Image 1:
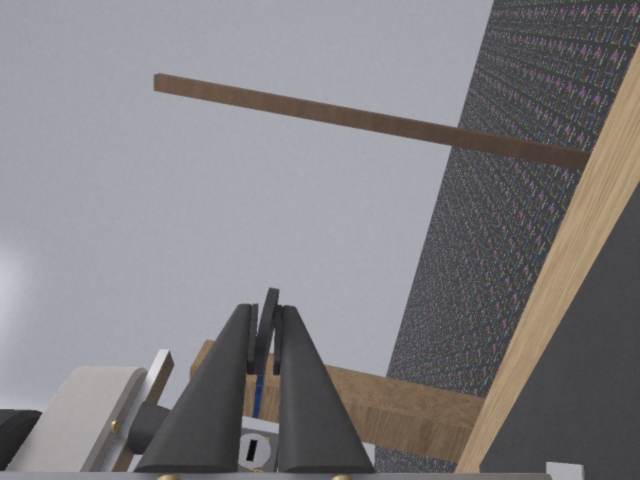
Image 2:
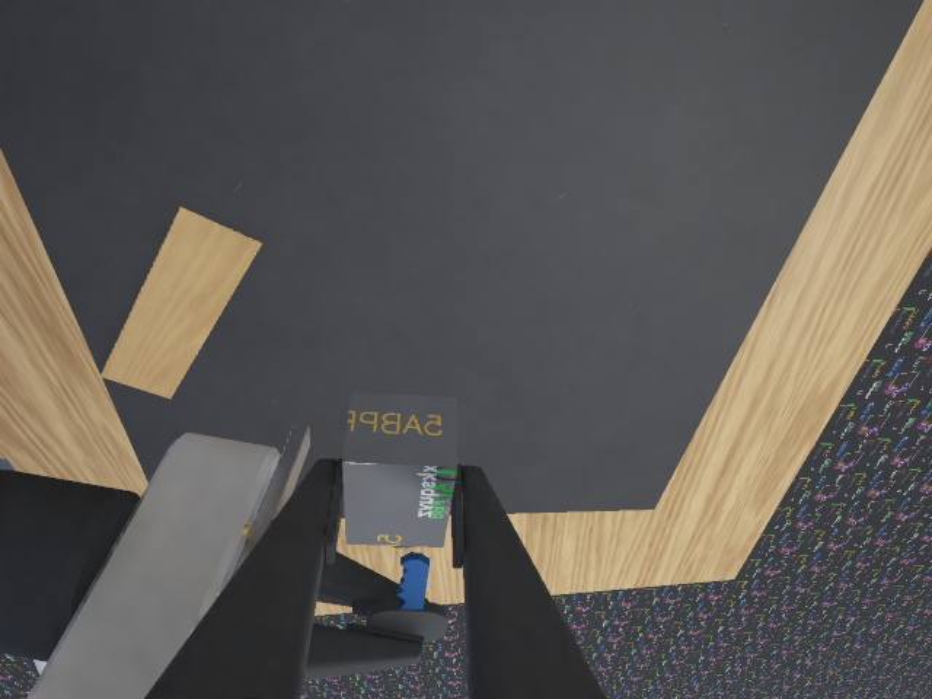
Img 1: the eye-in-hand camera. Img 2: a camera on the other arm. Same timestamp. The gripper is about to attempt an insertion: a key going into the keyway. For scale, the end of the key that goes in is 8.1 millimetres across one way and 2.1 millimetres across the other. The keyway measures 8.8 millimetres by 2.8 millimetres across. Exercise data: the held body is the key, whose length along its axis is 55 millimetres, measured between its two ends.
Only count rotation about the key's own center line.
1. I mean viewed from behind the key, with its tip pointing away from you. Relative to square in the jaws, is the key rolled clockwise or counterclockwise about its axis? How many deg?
Clockwise, 8°

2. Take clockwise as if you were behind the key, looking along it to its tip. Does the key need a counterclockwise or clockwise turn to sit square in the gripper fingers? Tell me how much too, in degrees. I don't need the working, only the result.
Counterclockwise, 8°

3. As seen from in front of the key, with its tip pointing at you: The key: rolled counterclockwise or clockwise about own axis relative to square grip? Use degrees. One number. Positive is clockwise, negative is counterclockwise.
-8
